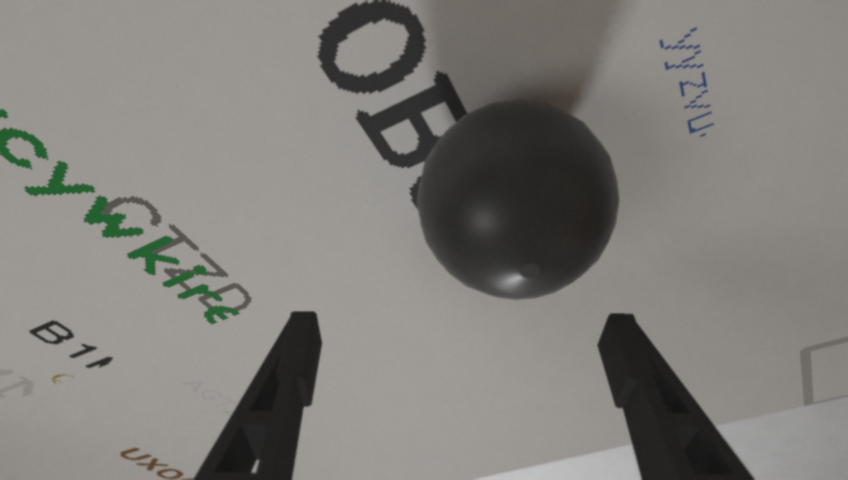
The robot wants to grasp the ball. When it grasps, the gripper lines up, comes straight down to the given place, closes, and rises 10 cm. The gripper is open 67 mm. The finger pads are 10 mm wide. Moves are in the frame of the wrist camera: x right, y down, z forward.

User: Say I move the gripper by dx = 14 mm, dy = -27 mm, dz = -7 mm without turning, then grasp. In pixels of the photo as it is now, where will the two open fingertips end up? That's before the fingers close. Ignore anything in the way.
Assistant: [375, 209] and [673, 212]

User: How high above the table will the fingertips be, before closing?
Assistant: 27 mm

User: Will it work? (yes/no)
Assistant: yes
